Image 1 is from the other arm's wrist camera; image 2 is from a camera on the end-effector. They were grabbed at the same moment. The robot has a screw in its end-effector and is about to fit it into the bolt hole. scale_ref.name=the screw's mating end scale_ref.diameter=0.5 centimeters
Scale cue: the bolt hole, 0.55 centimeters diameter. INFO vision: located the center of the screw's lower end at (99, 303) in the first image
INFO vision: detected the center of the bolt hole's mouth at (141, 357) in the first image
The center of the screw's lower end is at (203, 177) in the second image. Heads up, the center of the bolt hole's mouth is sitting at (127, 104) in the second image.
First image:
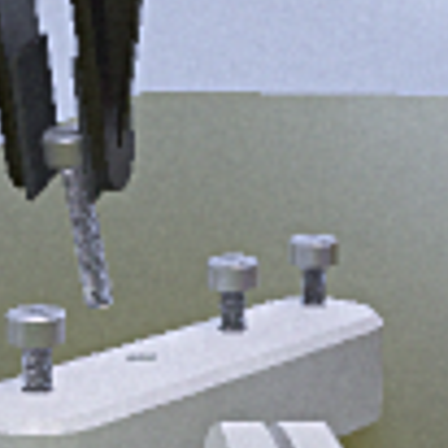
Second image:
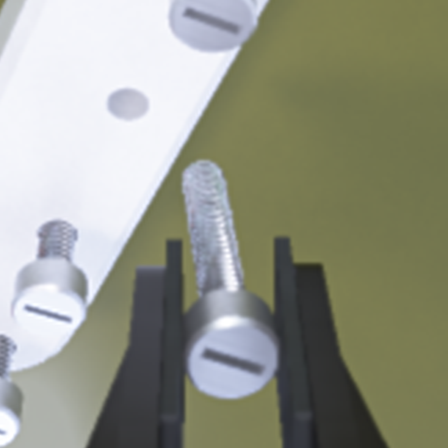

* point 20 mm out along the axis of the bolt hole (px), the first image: (139, 244)
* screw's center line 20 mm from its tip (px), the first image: (80, 198)
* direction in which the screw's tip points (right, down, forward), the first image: [0.21, 0.91, 0.35]
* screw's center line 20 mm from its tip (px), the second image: (220, 281)
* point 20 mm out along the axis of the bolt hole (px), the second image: (120, 225)
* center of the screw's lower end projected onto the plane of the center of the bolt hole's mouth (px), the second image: (202, 131)
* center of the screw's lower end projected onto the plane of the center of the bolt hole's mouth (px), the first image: (100, 347)

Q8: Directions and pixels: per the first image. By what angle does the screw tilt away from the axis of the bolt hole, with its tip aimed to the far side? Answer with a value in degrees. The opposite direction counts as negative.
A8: 10

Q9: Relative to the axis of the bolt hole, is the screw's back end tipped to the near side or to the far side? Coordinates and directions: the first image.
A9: near side

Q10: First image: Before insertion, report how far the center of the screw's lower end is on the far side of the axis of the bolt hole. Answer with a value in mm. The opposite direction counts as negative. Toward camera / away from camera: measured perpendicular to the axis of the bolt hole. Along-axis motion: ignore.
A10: 7.4

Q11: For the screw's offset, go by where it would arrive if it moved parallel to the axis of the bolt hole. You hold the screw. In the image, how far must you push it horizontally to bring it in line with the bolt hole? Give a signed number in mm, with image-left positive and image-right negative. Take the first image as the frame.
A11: -7.2 mm

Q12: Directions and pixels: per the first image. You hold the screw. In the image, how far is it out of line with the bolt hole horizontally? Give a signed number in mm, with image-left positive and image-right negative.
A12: +7.2 mm

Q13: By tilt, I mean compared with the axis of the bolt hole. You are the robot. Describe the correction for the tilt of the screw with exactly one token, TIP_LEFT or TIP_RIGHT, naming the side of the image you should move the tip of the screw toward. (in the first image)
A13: TIP_LEFT

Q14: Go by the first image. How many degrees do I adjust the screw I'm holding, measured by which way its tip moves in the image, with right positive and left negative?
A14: -8°

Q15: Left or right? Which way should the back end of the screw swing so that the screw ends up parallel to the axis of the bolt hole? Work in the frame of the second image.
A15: left

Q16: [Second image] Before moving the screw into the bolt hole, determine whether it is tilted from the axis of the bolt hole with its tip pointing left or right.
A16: left
